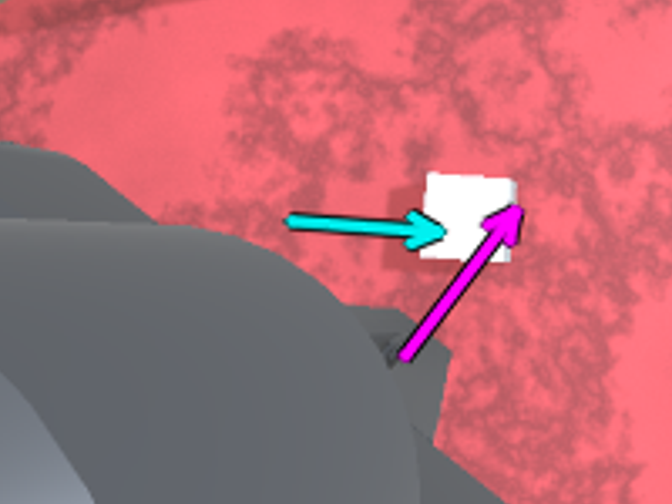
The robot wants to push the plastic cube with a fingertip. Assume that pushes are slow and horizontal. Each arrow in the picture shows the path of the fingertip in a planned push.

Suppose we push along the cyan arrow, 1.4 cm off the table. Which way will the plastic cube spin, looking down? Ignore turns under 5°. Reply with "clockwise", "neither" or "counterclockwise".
counterclockwise
